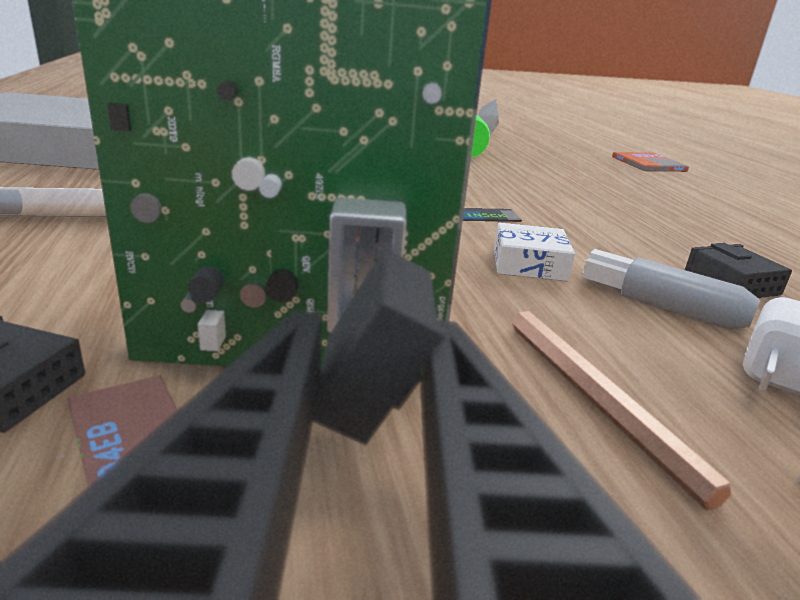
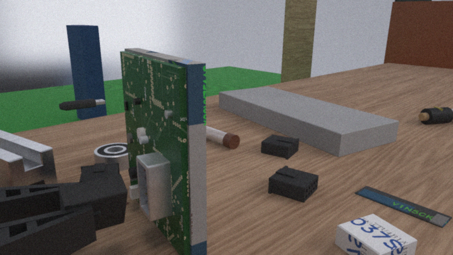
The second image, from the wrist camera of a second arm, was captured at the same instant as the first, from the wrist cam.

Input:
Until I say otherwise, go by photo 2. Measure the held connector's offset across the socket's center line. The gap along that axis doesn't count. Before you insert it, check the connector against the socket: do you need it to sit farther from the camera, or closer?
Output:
Farther
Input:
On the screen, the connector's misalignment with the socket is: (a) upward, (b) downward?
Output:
(b) downward
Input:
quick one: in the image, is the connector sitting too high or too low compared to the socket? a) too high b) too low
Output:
b
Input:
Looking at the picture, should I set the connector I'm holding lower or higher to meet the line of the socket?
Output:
higher
